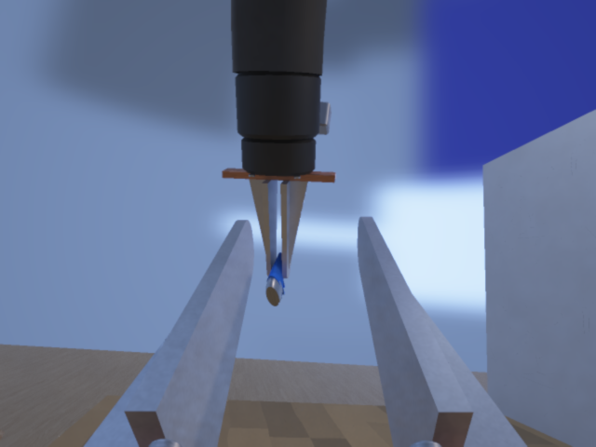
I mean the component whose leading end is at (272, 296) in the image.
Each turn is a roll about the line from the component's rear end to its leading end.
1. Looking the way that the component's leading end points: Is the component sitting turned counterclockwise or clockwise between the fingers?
Clockwise

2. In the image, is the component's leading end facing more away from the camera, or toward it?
Toward

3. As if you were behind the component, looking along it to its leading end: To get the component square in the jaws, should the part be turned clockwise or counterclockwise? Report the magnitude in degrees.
Counterclockwise, 5°

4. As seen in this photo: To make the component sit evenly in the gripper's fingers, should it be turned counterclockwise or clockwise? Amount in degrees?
Clockwise, 5°
